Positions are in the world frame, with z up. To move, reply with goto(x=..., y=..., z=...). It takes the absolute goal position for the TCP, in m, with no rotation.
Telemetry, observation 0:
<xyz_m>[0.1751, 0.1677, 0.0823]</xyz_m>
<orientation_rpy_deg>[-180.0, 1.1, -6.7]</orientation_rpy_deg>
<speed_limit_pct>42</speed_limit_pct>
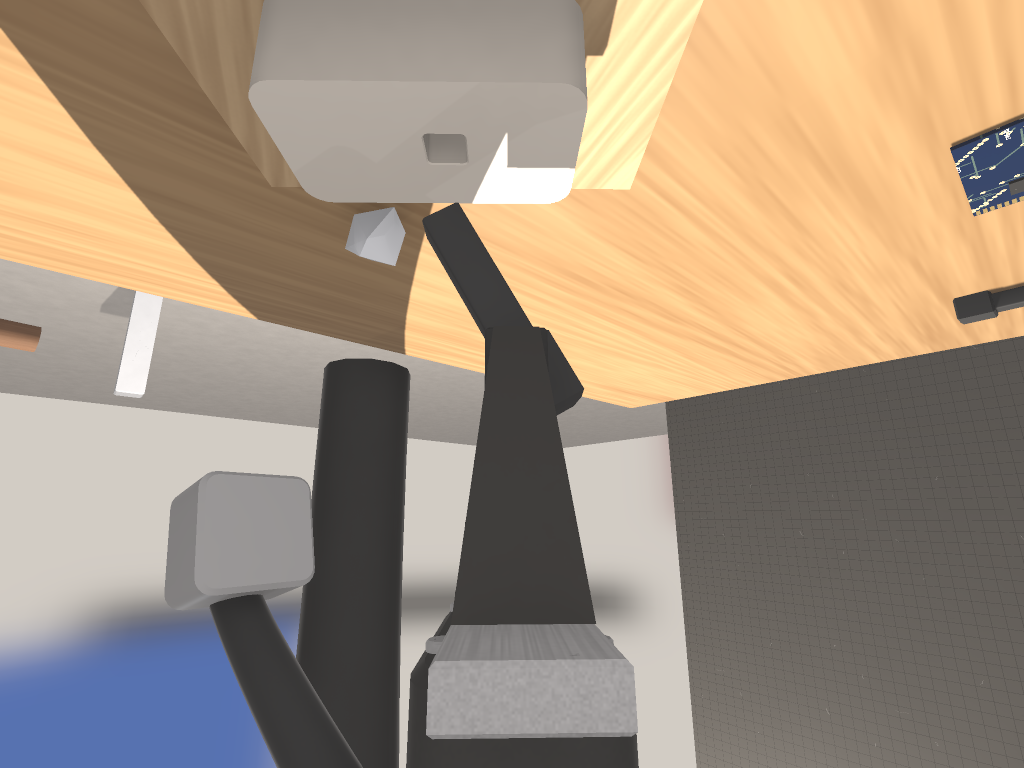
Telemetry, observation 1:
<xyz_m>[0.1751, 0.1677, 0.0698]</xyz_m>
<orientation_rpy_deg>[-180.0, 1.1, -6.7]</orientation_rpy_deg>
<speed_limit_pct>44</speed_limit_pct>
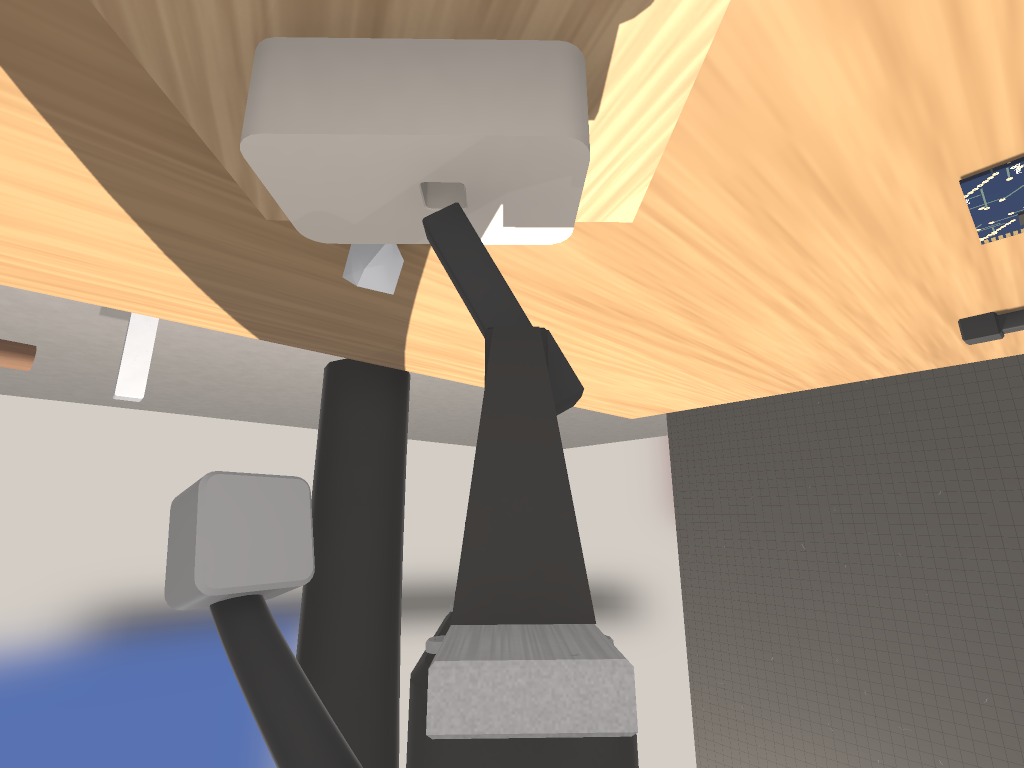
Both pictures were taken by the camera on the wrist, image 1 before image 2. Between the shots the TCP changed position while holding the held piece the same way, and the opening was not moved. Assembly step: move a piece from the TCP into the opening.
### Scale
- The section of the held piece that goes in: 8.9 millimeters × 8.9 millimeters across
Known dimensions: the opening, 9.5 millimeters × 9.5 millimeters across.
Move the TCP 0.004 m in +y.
goto(x=0.1751, y=0.1717, z=0.0698)
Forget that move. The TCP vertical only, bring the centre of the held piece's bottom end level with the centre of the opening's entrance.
goto(x=0.1751, y=0.1677, z=0.0637)
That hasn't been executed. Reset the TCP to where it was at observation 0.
goto(x=0.1751, y=0.1677, z=0.0823)
